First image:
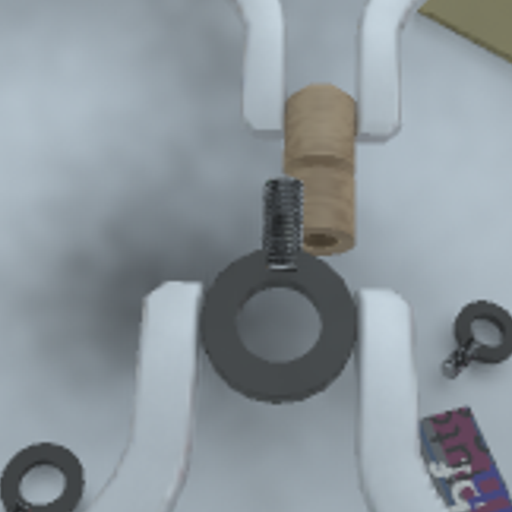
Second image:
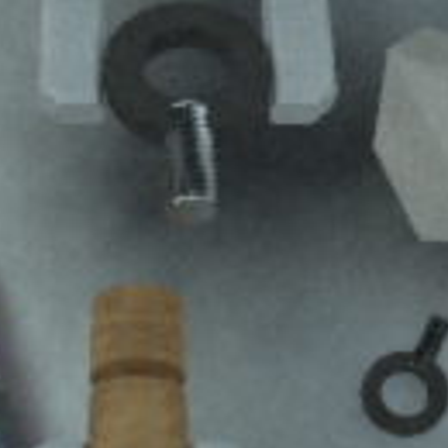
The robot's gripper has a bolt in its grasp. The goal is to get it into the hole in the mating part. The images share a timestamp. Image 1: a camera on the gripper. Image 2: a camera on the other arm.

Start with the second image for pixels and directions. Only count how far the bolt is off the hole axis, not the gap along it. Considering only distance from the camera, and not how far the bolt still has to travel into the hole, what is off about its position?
It is too close to the camera
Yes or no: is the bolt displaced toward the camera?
Yes
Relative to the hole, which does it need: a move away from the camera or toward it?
away
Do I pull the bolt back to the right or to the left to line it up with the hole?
left
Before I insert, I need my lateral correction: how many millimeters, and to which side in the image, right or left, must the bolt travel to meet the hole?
5.6 mm, left
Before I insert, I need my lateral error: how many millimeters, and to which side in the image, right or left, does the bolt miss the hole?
5.6 mm, right
